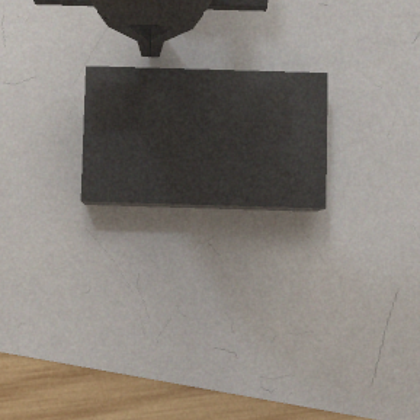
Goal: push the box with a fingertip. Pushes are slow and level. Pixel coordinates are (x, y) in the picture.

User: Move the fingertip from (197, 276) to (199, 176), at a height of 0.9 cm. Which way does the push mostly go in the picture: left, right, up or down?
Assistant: up

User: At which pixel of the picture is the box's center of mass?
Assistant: (203, 140)

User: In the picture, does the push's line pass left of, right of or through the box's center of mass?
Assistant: Through it

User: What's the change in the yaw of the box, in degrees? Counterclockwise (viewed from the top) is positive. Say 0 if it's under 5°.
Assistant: 0
